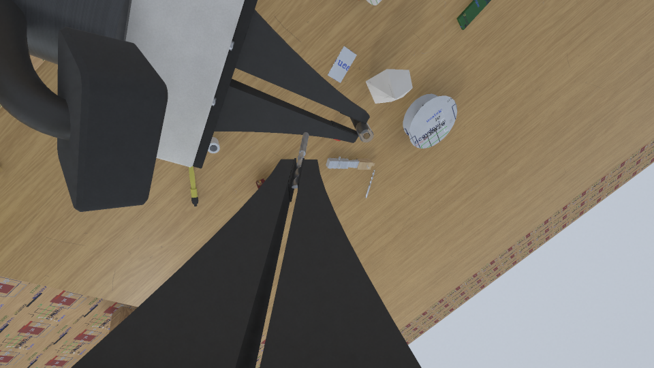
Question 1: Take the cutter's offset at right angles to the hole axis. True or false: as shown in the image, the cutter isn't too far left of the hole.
False
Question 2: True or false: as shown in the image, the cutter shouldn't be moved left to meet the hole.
True
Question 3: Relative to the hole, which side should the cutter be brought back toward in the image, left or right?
Right
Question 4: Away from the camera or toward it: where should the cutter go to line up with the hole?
Away from it
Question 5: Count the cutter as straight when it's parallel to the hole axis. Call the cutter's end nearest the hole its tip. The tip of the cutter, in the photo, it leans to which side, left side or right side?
right
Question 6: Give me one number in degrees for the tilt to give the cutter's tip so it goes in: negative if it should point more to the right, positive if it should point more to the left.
+6°
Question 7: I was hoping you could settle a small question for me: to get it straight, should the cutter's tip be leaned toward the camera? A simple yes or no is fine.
Yes
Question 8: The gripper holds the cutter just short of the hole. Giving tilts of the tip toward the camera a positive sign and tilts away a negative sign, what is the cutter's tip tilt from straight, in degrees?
-4°
